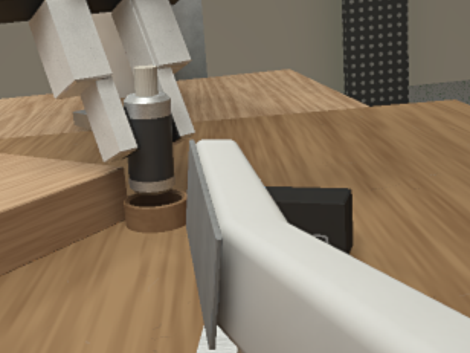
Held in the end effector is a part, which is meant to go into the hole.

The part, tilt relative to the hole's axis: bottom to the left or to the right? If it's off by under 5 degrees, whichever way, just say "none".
none
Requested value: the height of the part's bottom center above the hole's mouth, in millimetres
4.2 mm
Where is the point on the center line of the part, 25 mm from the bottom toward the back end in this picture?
[149, 135]
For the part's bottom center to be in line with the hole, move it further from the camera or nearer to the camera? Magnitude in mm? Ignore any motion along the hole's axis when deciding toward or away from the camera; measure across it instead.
Can't tell exactly from this view: somewhere between 3.0 mm nearer and 8.0 mm further. I'd look again from closer, or from another side.
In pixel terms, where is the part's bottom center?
[152, 189]
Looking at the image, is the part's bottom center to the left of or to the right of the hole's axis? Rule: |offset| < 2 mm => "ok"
ok
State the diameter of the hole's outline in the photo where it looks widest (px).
53 px
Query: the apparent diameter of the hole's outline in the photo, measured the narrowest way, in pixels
15 px
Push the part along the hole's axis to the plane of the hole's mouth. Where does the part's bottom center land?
[153, 198]
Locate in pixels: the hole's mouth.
[155, 197]
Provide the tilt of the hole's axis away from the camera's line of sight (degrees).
73.4 degrees
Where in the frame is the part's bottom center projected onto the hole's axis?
[154, 189]
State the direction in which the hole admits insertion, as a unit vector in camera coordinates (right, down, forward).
[0.11, 0.97, 0.23]
